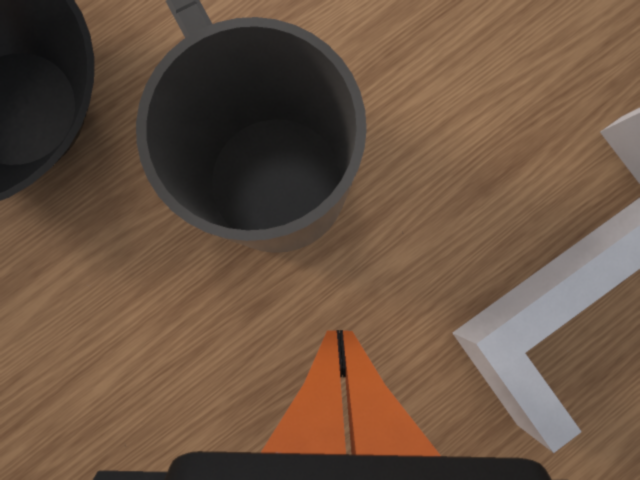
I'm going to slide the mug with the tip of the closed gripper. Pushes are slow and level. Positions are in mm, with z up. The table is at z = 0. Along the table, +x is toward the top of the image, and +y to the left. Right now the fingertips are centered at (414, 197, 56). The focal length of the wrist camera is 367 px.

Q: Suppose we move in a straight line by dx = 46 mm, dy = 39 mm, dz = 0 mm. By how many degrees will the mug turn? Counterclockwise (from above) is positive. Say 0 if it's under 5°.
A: -9

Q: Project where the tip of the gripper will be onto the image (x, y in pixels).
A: (243, 221)
